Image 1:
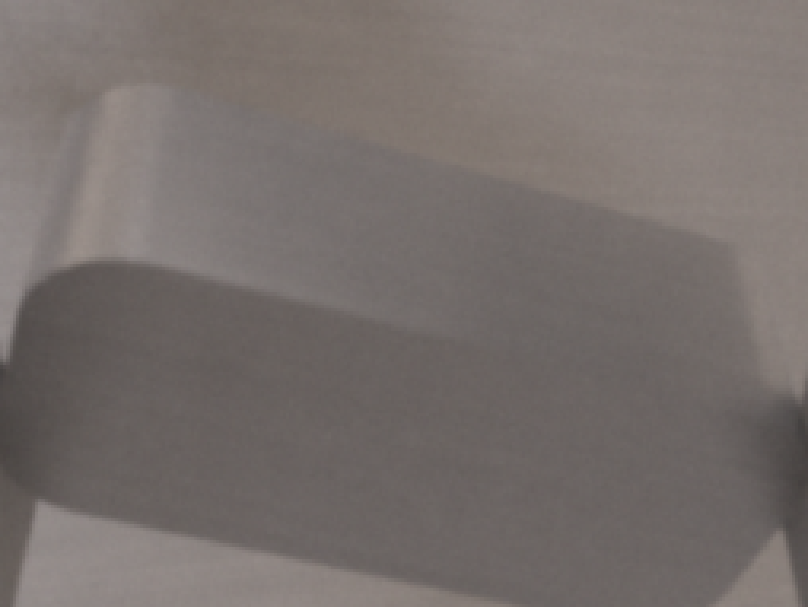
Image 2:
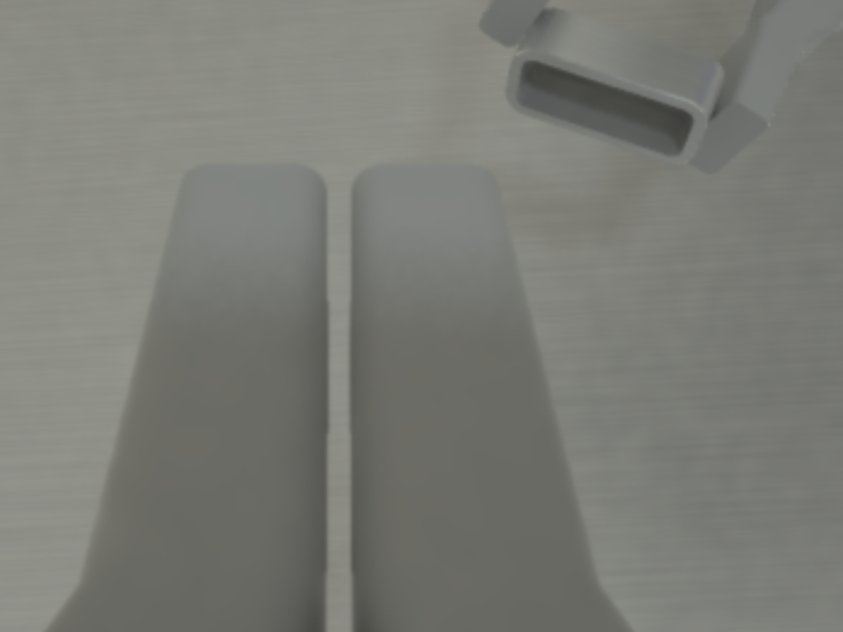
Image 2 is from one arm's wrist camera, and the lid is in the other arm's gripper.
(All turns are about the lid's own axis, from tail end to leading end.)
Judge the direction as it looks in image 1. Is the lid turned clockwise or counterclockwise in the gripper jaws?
Clockwise

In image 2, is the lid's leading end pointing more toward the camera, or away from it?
Toward

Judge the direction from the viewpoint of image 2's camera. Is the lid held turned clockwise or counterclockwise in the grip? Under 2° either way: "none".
Counterclockwise
